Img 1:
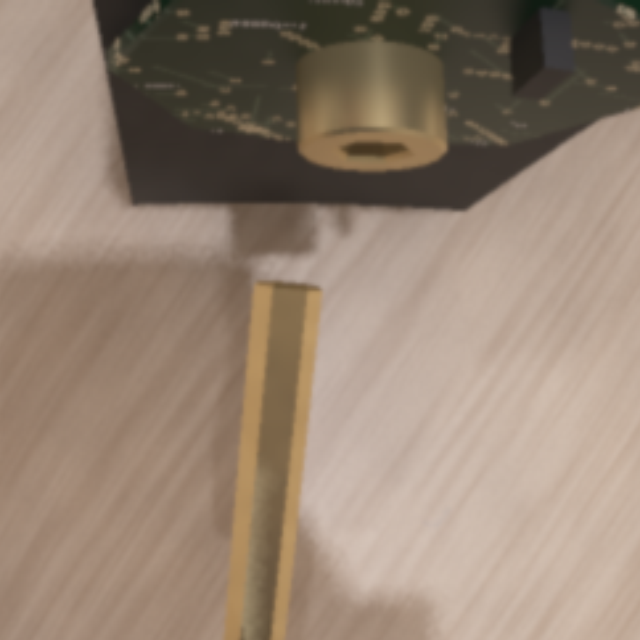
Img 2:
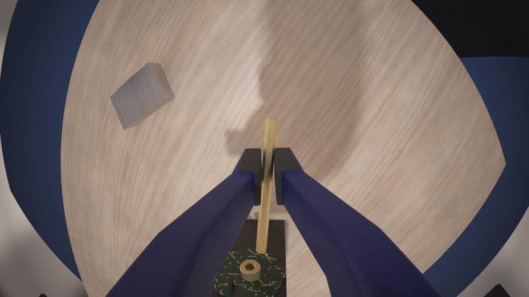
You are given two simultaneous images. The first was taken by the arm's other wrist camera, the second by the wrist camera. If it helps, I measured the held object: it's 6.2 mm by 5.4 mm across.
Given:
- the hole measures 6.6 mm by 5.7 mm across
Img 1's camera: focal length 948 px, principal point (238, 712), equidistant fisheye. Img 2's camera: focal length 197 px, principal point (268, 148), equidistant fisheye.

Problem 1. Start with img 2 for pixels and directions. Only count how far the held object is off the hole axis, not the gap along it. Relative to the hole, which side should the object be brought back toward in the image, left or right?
Left
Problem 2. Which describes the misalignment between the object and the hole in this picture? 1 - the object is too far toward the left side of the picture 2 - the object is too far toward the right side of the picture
2
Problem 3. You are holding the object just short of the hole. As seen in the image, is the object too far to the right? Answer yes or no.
Yes
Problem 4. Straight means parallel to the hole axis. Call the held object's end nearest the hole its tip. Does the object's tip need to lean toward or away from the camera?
It needs to lean away from the camera.
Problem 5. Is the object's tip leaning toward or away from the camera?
It's leaning toward the camera.
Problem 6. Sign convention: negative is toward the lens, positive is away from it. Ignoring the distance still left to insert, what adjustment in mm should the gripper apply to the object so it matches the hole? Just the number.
-2.1
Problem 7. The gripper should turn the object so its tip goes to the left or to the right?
So the tip goes to the right.
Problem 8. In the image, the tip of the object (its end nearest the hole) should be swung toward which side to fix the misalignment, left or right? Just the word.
right
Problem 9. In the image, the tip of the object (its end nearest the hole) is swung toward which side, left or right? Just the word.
left
